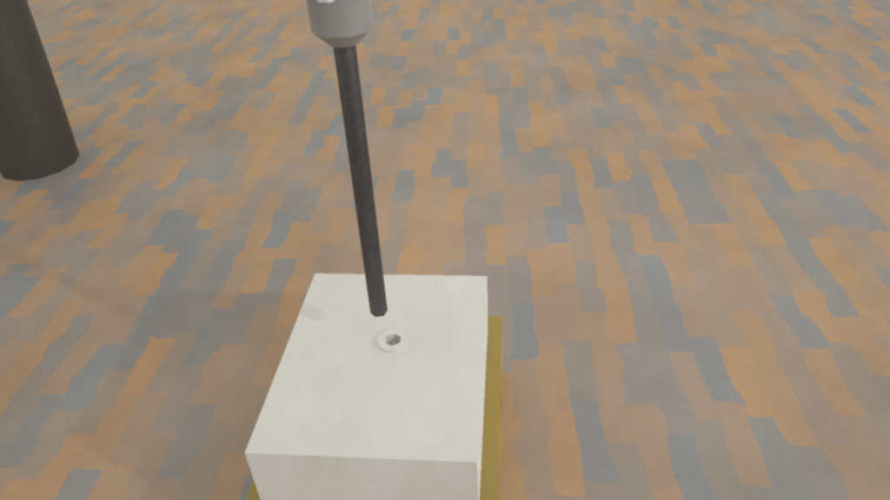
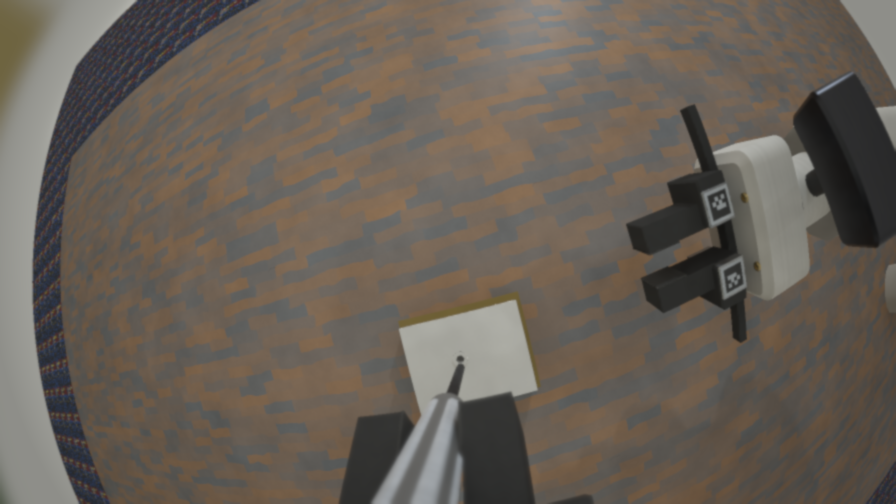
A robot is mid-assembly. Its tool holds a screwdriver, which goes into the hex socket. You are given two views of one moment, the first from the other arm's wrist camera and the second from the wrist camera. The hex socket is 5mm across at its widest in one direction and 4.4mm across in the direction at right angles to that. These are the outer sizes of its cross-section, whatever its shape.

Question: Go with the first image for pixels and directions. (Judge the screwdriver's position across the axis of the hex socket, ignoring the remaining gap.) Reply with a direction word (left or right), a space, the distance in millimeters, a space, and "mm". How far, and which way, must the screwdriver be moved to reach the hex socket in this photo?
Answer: right 3 mm
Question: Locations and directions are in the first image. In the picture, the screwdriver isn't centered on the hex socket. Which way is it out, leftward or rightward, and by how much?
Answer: Leftward, 3 mm
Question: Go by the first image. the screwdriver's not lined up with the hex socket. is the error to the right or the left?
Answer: to the left
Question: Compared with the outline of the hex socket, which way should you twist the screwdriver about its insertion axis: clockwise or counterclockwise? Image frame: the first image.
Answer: Twist it counterclockwise.
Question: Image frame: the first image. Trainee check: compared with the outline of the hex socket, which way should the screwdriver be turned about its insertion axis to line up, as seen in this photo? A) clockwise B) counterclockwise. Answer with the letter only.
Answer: B
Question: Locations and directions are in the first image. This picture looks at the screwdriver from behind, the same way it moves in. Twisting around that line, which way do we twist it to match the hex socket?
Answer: Counterclockwise.
